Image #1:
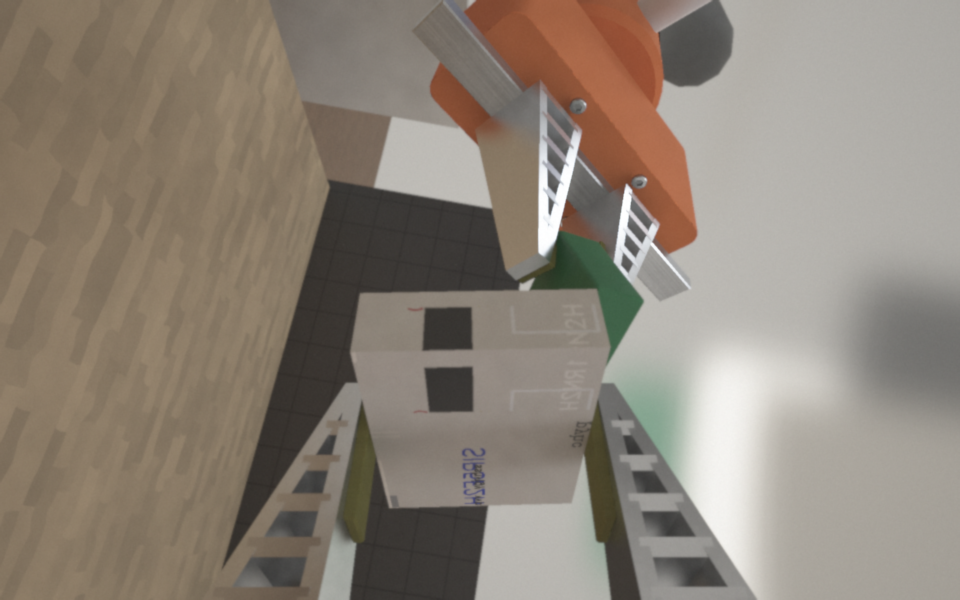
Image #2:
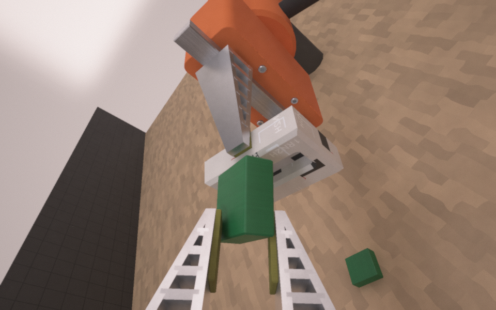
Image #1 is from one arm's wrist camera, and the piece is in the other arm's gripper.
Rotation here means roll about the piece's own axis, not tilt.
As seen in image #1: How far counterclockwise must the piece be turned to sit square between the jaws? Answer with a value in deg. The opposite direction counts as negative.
-26
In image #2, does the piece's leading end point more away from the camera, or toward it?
away
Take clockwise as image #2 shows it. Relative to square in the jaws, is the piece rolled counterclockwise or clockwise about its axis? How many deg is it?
26 degrees clockwise
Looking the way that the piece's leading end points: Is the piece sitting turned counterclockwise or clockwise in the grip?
clockwise
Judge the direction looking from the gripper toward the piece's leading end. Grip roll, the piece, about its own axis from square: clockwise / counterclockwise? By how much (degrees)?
26 degrees clockwise
